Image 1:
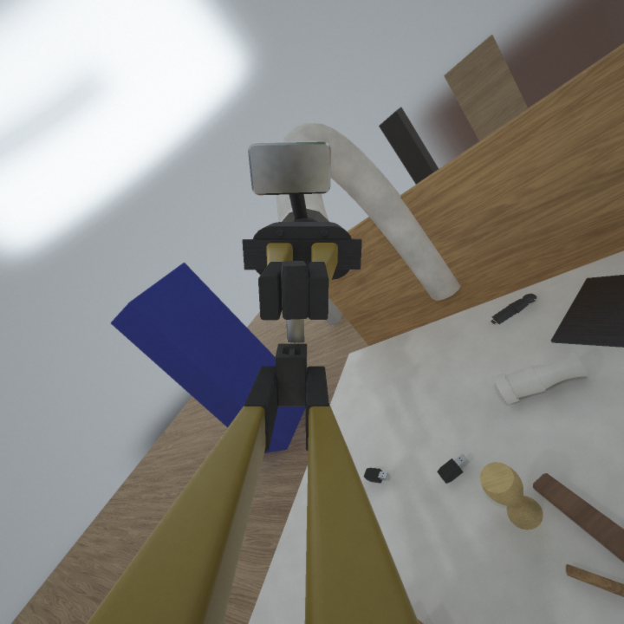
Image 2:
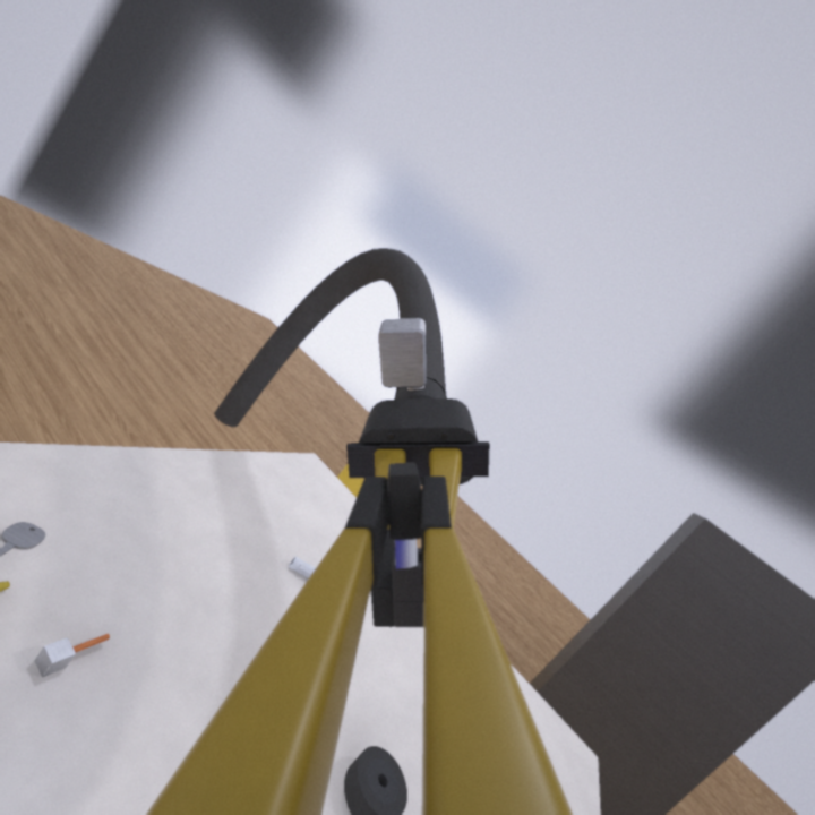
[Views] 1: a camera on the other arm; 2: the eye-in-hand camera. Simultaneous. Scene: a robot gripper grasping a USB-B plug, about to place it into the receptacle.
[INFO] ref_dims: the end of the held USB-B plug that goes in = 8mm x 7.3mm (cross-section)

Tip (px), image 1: (295, 339)
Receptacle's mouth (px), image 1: (291, 350)
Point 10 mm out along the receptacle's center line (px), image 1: (291, 328)
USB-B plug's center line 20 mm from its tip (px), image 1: (294, 296)
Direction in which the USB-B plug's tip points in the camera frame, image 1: [0.00, 0.95, 0.32]
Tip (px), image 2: (406, 561)
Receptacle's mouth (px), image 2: (410, 557)
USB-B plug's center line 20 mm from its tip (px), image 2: (404, 508)
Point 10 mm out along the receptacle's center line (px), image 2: (409, 531)
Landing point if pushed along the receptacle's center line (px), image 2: (406, 567)
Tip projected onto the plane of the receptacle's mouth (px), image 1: (295, 343)
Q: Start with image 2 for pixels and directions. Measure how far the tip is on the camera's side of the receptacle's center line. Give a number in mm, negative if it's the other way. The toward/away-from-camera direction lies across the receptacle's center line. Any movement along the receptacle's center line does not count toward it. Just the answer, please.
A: 6.5
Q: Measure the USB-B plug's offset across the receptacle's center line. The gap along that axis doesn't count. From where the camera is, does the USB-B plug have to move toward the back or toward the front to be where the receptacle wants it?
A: back
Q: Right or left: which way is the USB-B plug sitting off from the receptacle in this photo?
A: left
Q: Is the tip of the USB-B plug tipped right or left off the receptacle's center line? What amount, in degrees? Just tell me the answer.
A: 0.0 deg
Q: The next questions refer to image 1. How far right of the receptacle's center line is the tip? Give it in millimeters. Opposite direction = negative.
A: 1.7
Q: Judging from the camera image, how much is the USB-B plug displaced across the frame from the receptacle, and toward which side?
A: 1.7 mm toward the right
